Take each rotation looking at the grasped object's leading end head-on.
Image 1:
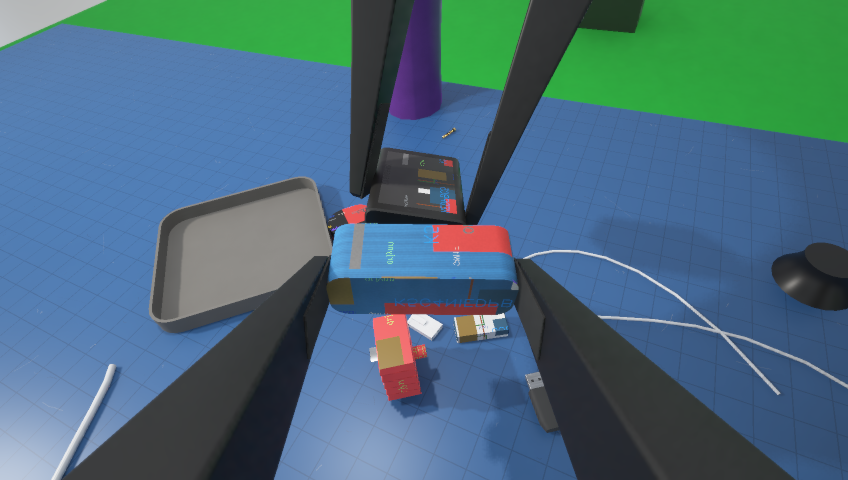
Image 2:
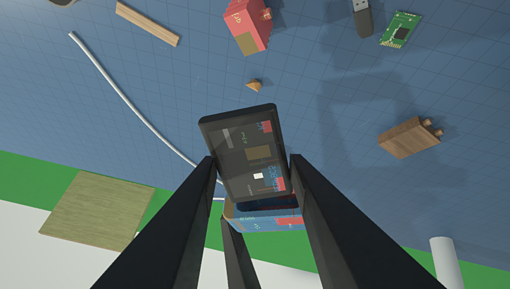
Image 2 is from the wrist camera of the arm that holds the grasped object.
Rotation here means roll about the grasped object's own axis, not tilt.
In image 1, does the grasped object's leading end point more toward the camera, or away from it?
toward
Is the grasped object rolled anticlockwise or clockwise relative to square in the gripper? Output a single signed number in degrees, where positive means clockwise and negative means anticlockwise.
-2.1
